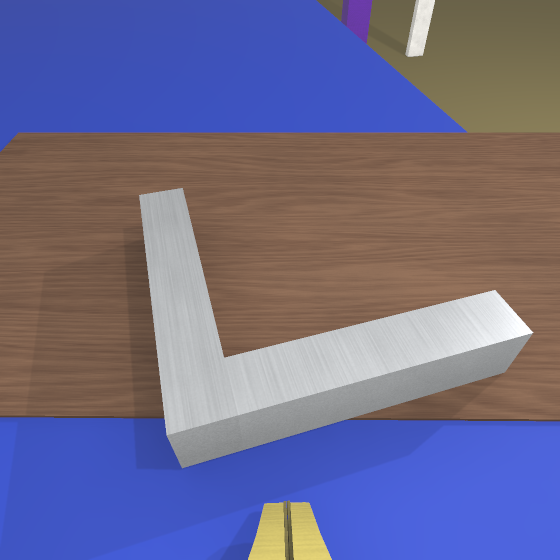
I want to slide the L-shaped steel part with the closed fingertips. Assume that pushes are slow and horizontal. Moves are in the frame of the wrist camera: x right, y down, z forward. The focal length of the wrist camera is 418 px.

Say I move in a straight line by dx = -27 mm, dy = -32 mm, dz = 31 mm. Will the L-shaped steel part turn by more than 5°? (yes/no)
yes
